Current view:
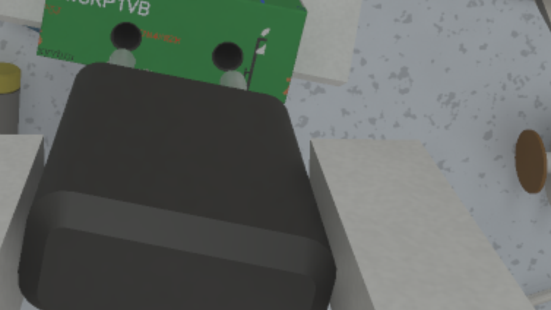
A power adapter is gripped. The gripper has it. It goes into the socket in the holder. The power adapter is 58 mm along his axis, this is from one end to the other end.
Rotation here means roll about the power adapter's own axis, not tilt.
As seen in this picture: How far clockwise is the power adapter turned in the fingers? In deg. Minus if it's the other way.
11.0
